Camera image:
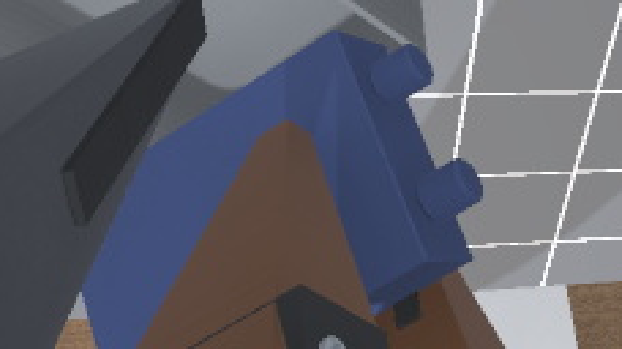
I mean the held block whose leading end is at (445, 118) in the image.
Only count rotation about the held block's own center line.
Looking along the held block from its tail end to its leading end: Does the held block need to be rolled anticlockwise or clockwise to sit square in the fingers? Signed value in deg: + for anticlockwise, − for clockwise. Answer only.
25

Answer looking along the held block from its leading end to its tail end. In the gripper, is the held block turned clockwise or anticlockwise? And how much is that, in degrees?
anticlockwise, 25°
